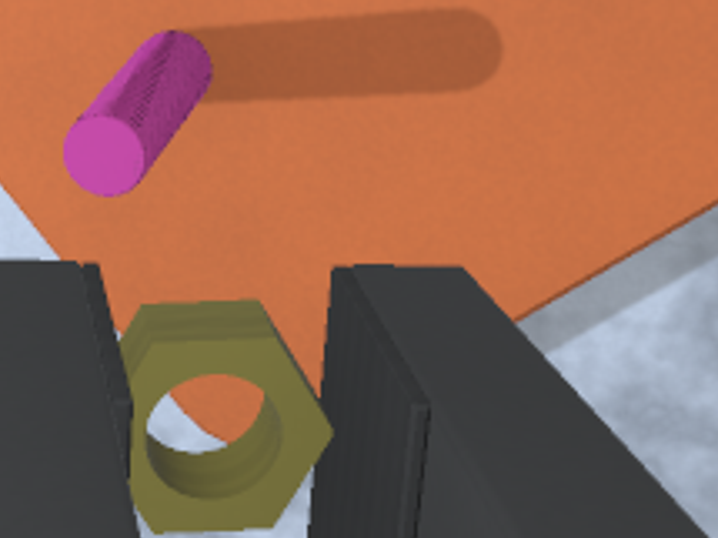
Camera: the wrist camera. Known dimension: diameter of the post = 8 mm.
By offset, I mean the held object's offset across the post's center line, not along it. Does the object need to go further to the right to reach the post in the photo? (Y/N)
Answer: N
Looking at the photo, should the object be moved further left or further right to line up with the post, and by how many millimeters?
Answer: Further left, 18.8 mm
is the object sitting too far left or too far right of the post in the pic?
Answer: too far right
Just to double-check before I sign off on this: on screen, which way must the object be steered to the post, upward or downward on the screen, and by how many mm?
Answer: Downward, 2.5 mm
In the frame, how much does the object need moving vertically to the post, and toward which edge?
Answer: 2.5 mm, toward the bottom edge
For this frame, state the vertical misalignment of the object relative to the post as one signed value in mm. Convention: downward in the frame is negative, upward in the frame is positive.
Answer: +2.5 mm
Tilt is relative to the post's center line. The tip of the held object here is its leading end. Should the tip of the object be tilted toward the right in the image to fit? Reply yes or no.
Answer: yes
